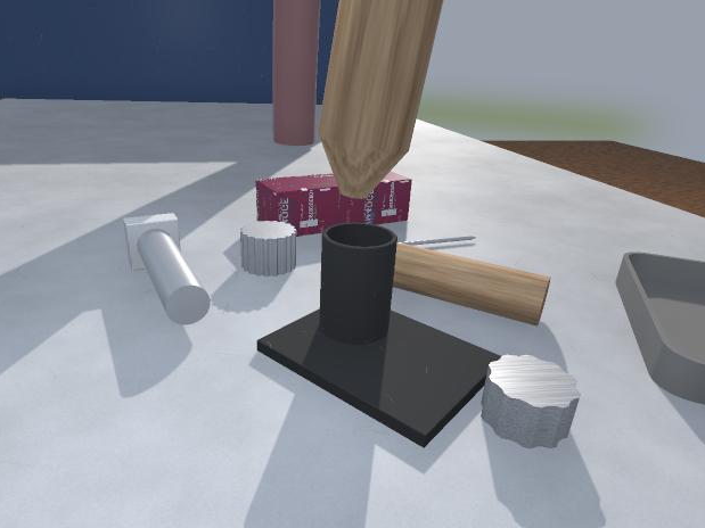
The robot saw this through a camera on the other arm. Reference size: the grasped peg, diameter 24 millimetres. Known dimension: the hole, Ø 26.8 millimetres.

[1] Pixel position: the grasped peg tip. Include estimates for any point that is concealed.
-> (353, 195)
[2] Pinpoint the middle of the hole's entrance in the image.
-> (359, 234)
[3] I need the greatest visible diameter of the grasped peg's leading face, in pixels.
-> 26 px
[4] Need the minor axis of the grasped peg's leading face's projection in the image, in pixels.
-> 6 px
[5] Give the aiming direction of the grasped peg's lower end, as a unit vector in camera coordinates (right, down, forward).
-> [-0.18, 0.91, 0.36]
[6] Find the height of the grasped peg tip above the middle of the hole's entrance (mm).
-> 32.3 mm
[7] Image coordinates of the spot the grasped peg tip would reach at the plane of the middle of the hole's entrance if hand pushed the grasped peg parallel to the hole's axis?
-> (347, 300)
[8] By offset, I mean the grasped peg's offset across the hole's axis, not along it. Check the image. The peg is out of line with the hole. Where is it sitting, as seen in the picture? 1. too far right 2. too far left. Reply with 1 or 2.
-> 2
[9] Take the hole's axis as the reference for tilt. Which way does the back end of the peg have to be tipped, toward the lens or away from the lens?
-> Toward the lens
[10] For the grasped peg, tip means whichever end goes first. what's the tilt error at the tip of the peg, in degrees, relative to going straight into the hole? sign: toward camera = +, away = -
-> +3°
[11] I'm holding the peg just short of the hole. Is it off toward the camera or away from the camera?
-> It's off toward the camera.
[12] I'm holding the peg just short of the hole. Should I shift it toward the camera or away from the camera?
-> I should shift it away from the camera.
